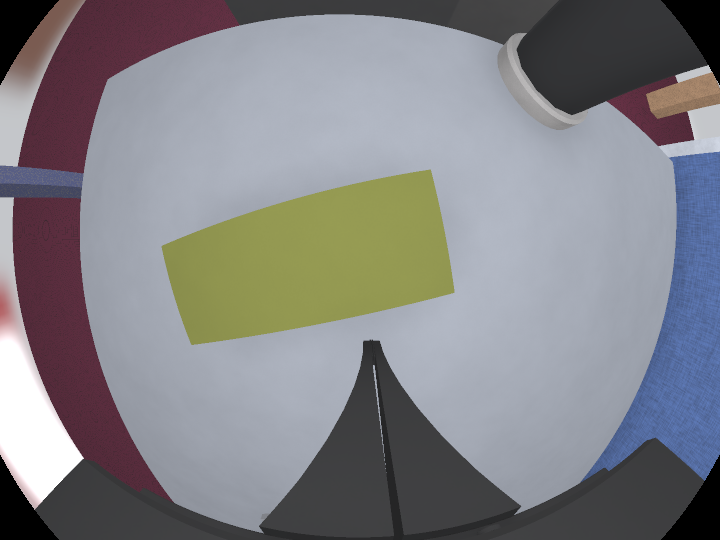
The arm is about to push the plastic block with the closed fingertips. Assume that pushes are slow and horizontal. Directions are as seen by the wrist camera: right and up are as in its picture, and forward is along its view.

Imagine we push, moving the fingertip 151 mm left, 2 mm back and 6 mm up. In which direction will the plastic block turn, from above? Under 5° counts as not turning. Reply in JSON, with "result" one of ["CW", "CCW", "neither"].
{"result": "neither"}

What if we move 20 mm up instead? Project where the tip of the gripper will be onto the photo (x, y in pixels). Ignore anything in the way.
(371, 312)
